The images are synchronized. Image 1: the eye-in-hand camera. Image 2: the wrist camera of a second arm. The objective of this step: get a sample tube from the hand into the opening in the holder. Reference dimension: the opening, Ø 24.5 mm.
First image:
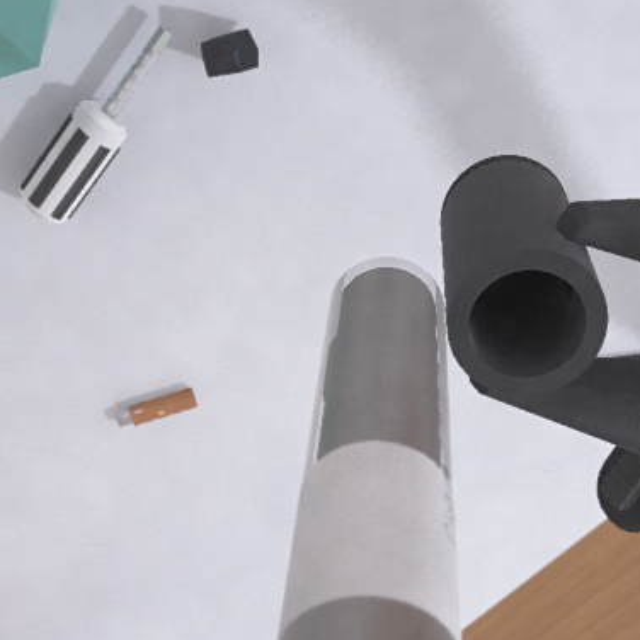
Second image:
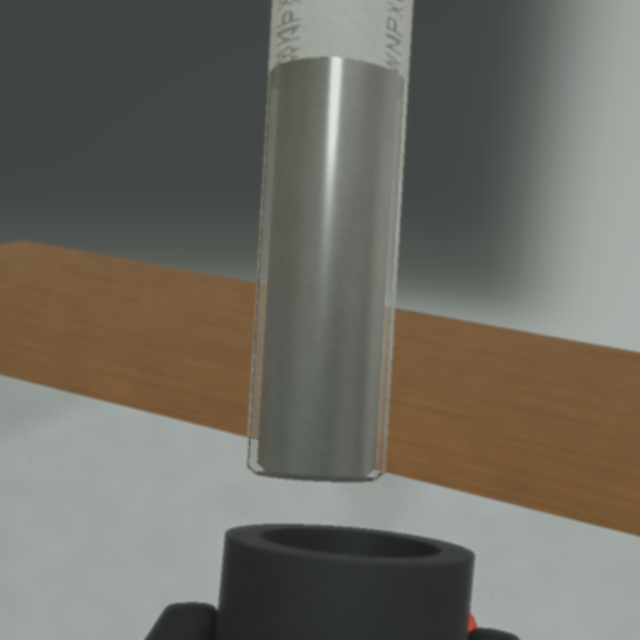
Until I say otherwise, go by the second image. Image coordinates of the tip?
(315, 476)
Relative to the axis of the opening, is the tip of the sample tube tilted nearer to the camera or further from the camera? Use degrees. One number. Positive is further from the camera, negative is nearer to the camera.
1
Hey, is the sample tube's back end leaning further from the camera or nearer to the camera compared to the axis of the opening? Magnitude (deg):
1° nearer
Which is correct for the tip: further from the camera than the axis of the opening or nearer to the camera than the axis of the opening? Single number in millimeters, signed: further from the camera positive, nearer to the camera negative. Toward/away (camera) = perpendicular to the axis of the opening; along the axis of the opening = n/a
29.1
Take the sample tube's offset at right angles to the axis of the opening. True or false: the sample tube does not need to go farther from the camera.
True
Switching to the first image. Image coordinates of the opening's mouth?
(527, 325)
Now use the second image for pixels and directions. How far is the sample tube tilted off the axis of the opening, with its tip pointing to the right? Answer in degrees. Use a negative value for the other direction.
2
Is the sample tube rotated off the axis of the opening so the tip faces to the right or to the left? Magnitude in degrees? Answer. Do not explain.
2° right
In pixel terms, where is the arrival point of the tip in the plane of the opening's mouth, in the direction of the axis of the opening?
(312, 514)
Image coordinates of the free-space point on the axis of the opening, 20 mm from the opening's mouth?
(364, 393)
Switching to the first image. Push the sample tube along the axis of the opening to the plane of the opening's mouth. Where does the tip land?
(387, 295)
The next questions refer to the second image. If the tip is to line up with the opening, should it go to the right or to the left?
Right
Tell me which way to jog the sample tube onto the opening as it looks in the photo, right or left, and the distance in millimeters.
Right, 6.0 millimeters
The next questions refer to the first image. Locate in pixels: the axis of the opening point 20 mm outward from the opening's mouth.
(536, 370)
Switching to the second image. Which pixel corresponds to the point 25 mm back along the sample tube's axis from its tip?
(324, 325)
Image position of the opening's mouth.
(350, 541)
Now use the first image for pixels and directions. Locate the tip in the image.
(386, 308)
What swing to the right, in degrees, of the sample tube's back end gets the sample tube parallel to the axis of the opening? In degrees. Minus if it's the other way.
0
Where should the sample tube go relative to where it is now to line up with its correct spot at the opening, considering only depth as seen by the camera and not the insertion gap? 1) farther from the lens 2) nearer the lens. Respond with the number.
1
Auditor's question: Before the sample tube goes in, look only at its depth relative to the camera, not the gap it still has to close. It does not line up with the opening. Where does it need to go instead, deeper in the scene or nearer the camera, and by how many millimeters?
Deeper in the scene, 9.6 mm
